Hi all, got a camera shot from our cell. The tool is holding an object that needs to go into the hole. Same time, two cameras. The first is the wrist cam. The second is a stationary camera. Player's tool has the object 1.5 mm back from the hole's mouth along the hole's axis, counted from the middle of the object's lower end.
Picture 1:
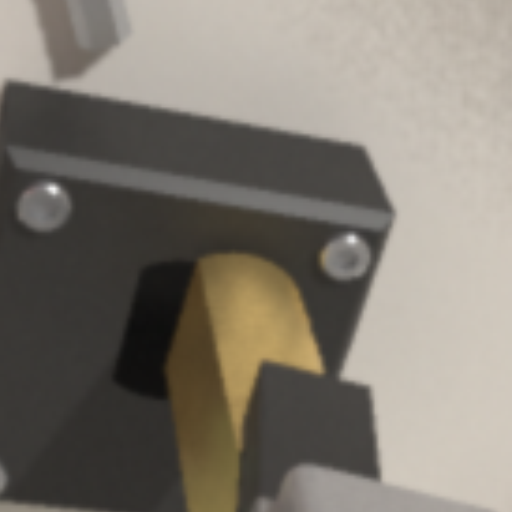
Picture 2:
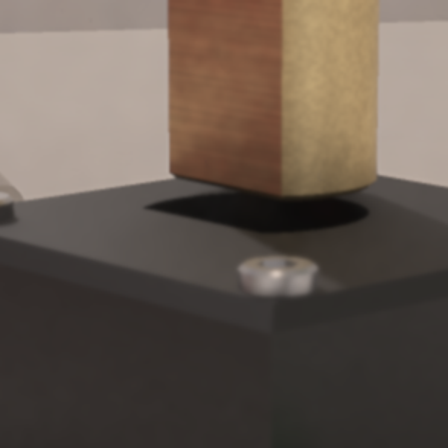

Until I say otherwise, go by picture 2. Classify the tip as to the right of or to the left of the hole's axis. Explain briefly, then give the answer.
Tip at [270, 183], hole at [253, 212]
Gap along the axis ≈ 1.5 mm
Pushed straight in, it lands at [270, 199]
Its miss has a component of 16.8 px to the right
Scale that way ≈ 11.37 px/mm
Offset = 16.8 / 11.37 = 1.5 mm
So: Right
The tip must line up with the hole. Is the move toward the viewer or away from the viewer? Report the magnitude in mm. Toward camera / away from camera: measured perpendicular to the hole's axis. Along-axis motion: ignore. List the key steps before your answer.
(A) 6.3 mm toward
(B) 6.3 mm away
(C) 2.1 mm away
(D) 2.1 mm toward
Picture 2: tip at [270, 183], hole at [253, 212]
Picture 1: tip at [224, 318], hole at [174, 331]
Let g be the gap along the axis, d the offset away from picture 2's camera, and s the offset to the right in picture 2
s ≈ 1.5 mm
In picture 2 it looks 2.6 mm out along the axis: 0.98 g + 0.18 d = 2.6
In picture 1 it looks 6.3 mm across the axis (right is positive): 0.89 d + 0.46 s = 6.3
Solving: g = 1.5 mm, d = 6.3 mm
So: A
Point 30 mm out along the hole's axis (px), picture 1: [200, 488]
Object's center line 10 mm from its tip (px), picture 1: [235, 365]
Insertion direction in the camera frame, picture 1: [-0.15, -0.46, 0.88]
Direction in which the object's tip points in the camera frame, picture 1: [-0.15, -0.46, 0.88]
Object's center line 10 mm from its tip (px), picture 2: [270, 70]
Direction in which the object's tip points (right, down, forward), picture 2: [0.01, 0.96, 0.26]
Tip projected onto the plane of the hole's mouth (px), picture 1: [223, 312]
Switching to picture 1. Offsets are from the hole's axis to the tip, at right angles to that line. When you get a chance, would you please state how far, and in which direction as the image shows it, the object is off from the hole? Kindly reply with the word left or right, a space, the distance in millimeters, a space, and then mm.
right 6.3 mm
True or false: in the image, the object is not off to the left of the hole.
True
